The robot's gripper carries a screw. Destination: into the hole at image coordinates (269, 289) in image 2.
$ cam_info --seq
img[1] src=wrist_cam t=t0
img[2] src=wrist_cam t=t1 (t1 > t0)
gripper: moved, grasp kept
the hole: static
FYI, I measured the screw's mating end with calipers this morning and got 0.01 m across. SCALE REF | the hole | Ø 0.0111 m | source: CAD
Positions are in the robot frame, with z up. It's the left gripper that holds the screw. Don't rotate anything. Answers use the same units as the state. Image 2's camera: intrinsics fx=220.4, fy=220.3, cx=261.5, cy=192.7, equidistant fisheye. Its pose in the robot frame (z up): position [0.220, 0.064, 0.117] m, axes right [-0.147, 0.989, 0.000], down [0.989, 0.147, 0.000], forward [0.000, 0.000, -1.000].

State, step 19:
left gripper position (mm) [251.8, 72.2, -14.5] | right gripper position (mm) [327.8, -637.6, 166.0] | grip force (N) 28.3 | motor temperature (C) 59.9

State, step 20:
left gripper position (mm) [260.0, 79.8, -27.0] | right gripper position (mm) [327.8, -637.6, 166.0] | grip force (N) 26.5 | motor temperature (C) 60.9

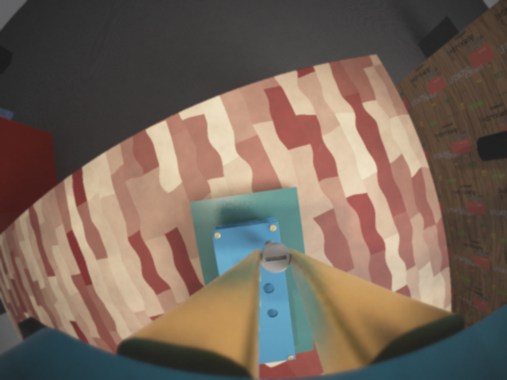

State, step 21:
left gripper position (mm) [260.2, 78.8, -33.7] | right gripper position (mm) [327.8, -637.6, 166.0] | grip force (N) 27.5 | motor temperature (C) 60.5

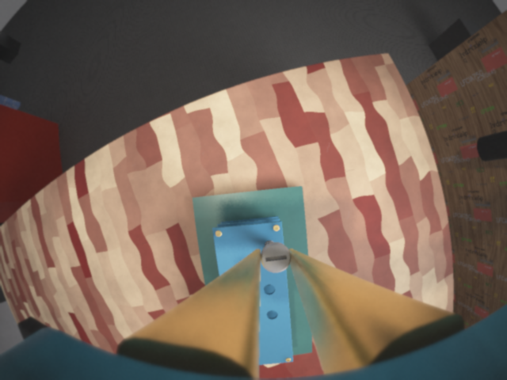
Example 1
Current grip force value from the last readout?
27.5 N
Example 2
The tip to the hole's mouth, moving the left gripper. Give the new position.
[304.6, 85.4, -34.4]
